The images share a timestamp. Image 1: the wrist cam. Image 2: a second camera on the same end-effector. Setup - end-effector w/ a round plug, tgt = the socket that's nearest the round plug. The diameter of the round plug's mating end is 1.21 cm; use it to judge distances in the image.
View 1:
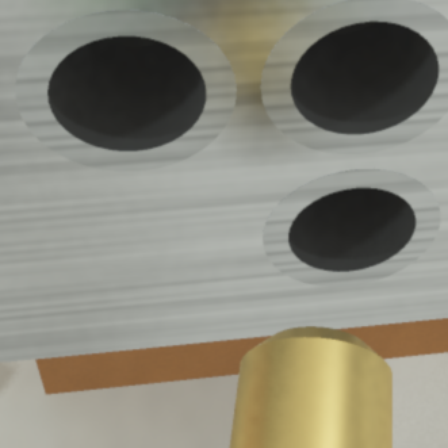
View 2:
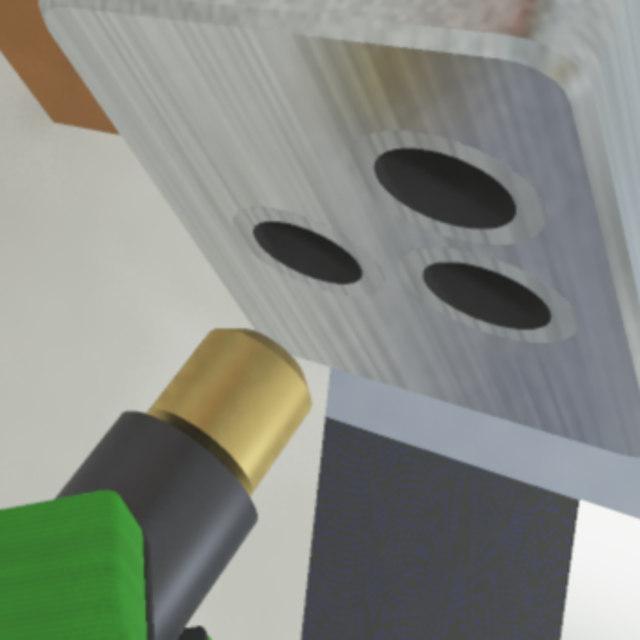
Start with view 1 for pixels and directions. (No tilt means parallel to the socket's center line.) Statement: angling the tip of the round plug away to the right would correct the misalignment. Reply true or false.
false
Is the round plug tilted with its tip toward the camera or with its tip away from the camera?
It's tilted 5° with its tip toward the camera.
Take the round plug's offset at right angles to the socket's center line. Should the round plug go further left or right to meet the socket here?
right
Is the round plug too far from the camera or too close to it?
Too close to the camera, by 4.4 mm.
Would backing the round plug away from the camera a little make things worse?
No
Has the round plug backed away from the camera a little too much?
No
